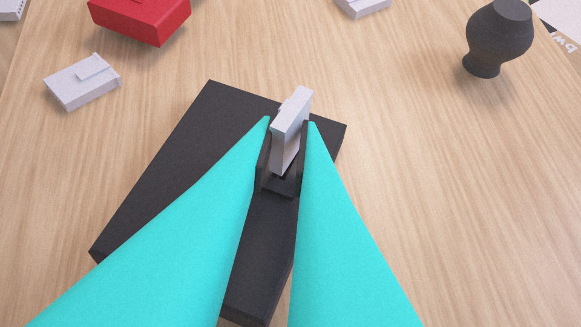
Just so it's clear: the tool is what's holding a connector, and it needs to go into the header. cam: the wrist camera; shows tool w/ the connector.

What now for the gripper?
Twist the connector 6.6° anticlockwise, as seen from its top. Then slide it straight in.

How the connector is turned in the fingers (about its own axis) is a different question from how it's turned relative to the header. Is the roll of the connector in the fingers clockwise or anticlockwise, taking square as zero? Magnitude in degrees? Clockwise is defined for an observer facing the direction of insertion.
clockwise, 21.1°
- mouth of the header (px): (287, 157)
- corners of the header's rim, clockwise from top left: (290, 136), (303, 141), (284, 180), (270, 175)
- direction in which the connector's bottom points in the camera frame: [-0.06, 0.57, 0.82]
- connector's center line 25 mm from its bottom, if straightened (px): (292, 114)
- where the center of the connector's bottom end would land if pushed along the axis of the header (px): (287, 157)
